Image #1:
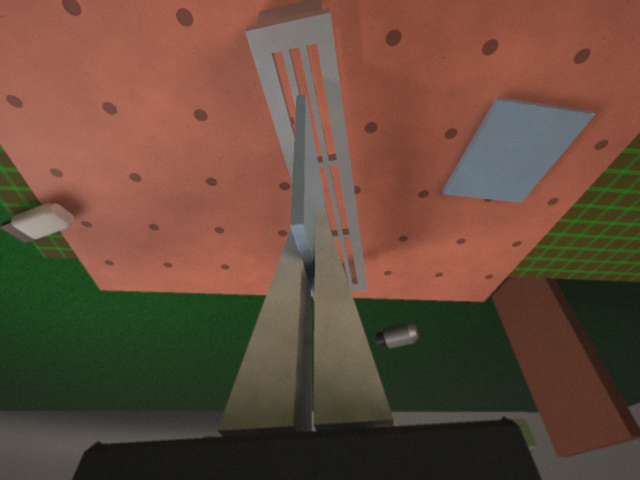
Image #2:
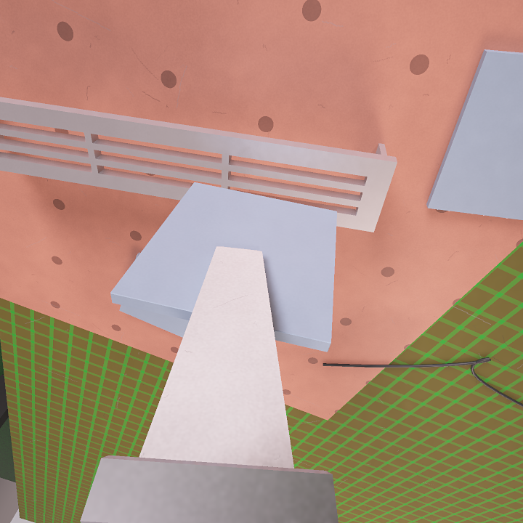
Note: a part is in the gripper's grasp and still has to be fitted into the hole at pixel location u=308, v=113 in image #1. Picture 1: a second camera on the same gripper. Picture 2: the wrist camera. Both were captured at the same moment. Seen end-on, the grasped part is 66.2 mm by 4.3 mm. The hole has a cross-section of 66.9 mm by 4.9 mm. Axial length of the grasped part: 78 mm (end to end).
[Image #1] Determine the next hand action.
Move the part 1.5 mm to the left and 11.8 mm nearer to the camera. Then slide it straight in.
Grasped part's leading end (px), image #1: x=312, y=153
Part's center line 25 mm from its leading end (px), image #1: x=312, y=186
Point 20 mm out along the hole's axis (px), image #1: x=308, y=134
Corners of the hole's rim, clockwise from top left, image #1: x=288, y=49, x=299, y=47, x=323, y=162, x=315, y=163
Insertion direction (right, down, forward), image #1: [-0.02, -0.76, 0.65]
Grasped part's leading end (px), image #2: x=264, y=200
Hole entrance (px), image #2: x=294, y=186
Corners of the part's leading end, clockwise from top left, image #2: x=194, y=181, x=337, y=211, x=334, y=219, x=194, y=190
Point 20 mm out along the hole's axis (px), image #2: x=289, y=206
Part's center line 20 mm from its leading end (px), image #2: x=255, y=222
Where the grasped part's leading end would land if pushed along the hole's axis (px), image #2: x=270, y=181
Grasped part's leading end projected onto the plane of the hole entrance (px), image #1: x=311, y=132

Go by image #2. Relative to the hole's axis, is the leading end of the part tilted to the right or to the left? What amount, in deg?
Right, 1.3°
